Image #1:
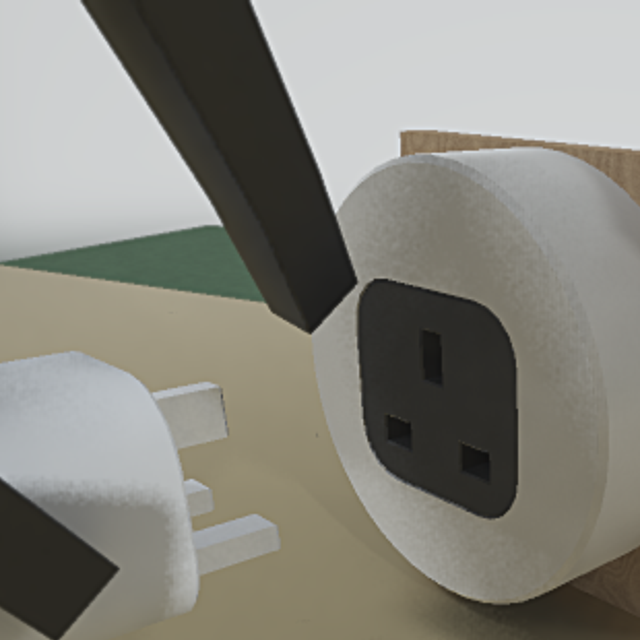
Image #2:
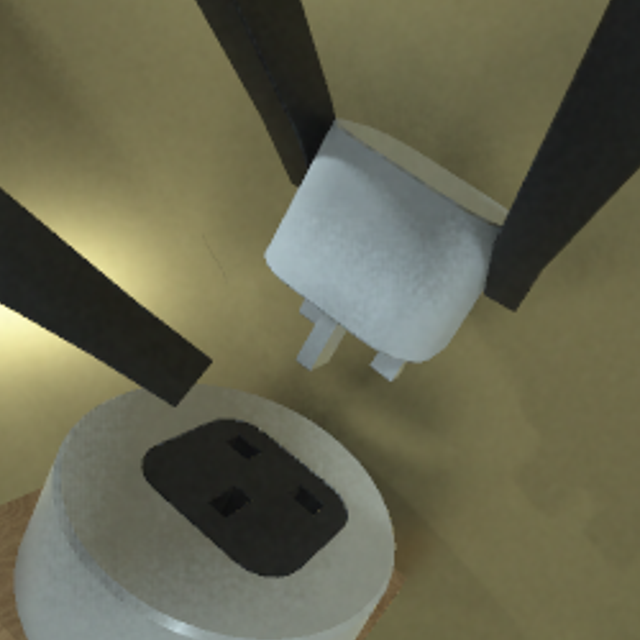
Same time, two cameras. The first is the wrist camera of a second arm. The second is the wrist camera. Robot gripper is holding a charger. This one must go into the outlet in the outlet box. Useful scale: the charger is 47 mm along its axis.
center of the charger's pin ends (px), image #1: x=227, y=455
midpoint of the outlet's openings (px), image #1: x=432, y=398
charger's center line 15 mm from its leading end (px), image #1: x=131, y=479
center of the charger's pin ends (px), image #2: x=328, y=354
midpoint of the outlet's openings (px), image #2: x=251, y=487
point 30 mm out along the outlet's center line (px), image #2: x=303, y=386
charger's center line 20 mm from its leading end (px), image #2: x=370, y=280
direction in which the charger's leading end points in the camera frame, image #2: [-0.50, 0.82, 0.26]
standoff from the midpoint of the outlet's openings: 40 mm
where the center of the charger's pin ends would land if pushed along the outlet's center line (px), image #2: x=257, y=489
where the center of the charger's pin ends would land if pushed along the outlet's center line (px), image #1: x=428, y=400
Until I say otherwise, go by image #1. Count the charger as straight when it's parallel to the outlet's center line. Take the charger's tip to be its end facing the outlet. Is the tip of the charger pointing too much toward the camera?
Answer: Yes
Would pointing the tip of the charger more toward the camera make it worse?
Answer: Yes
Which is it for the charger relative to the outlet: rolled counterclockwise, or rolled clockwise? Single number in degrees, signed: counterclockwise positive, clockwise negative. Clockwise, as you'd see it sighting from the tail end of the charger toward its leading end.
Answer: 3
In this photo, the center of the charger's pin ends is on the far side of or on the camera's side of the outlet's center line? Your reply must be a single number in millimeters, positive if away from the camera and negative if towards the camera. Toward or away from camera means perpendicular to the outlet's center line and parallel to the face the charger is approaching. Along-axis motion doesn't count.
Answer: 2
